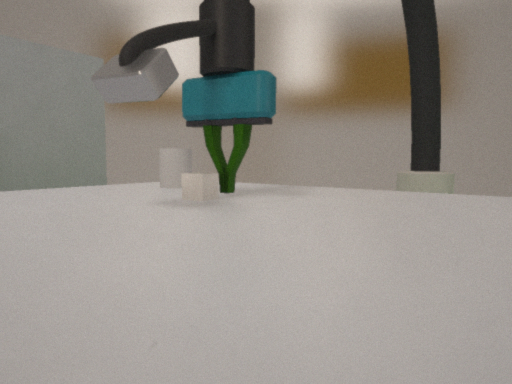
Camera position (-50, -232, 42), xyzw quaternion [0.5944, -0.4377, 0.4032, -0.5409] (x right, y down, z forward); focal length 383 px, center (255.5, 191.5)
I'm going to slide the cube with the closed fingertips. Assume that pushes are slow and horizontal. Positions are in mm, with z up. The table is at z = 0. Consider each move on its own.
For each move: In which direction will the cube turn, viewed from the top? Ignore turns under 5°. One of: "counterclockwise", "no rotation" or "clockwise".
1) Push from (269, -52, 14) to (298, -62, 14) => clockwise
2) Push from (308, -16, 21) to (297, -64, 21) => no rotation
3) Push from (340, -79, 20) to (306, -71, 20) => no rotation
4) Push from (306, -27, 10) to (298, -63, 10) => no rotation
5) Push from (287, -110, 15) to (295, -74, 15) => no rotation
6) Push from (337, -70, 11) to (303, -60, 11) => counterclockwise
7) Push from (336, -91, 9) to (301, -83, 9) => clockwise
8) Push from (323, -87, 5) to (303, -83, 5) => clockwise
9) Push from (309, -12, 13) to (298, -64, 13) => no rotation
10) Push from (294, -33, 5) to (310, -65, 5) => clockwise
